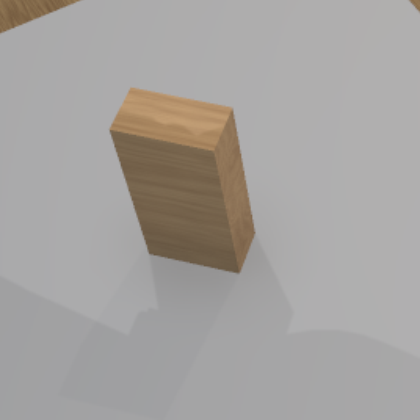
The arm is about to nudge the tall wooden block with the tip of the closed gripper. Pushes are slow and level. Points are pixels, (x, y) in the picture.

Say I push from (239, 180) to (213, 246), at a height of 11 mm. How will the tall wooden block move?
It slides, and turns clockwise by about 35° (seen from above).

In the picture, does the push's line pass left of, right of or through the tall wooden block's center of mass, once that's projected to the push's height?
Right of it

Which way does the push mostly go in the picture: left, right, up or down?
down
